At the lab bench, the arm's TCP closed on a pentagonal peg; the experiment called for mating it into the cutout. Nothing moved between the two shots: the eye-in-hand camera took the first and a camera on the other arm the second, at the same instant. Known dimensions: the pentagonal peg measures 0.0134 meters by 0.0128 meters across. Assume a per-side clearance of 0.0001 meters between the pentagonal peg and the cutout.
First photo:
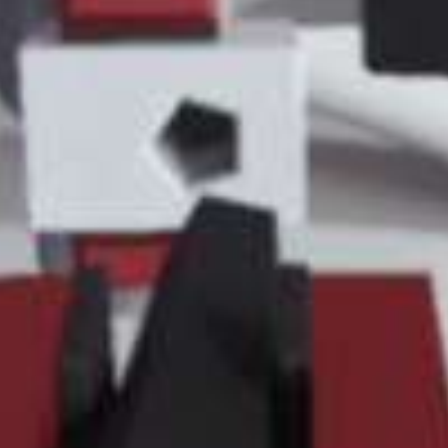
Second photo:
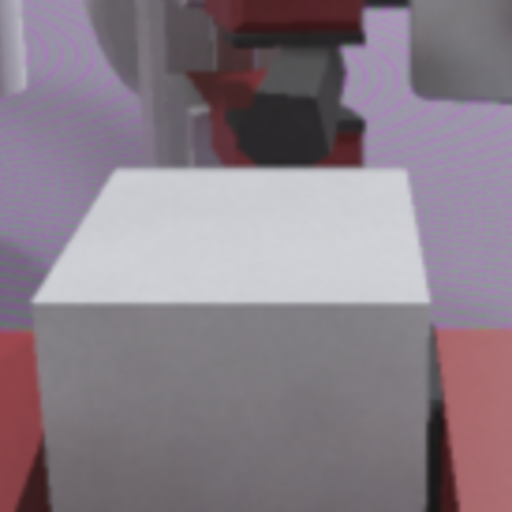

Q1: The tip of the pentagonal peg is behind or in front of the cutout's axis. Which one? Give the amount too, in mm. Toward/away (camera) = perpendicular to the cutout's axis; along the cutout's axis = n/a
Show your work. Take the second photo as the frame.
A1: Leading end at (283, 135), cutout at (258, 327)
Gap along the axis ≈ 67.9 mm
Pushed straight in, it lands at (257, 283)
Its miss has a component of 42.4 px toward the viewer
Scale that way ≈ 9.87 px/mm
Offset = 42.4 / 9.87 = 4.3 mm
So: 4.3 mm in front

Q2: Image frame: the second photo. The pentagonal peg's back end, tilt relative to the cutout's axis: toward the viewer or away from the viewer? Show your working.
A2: Leading end at (283, 135)
50 mm back along its center line: (303, 85)
If it were straight, that would be at (294, 75)
The difference has a component of 8.5 px away from the viewer
At about 5.89 px/mm, that's 8.5 / 5.89 = 1.4 mm
Its back end leans asin(1.4 / 50) = 2° that way, so its leading end points toward the viewer
So: Away

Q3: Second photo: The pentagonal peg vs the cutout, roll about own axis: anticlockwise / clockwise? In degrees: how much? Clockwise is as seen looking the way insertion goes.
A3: 4° anticlockwise

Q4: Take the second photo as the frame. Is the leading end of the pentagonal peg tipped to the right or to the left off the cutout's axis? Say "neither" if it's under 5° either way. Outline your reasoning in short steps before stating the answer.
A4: Leading end at (283, 135)
50 mm back along its center line: (303, 85)
If it were straight, that would be at (294, 75)
The difference has a component of 10.5 px to the right
At about 5.85 px/mm, that's 10.5 / 5.85 = 1.8 mm
Its back end leans asin(1.8 / 50) = 2° that way, so its leading end points to the left
So: neither

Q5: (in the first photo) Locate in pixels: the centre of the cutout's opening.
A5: (197, 146)

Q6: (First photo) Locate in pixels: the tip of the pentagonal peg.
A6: (227, 251)

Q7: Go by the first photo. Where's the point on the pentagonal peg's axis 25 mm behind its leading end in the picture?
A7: (218, 304)

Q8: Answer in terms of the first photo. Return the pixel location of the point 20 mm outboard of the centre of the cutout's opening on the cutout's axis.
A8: (195, 171)

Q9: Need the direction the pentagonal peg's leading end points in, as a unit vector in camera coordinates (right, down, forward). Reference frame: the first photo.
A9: [-0.02, -0.29, 0.96]

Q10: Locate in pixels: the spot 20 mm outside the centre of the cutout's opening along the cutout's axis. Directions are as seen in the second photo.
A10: (267, 266)

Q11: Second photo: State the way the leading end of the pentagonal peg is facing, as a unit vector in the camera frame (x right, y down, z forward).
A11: [0.00, 0.38, -0.93]

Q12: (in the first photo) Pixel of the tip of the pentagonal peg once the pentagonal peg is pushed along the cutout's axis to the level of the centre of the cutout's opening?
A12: (227, 145)

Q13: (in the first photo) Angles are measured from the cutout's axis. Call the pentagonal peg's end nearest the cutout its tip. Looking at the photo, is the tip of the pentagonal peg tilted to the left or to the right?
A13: To the right.

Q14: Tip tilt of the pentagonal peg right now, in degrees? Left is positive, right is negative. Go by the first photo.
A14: -2°
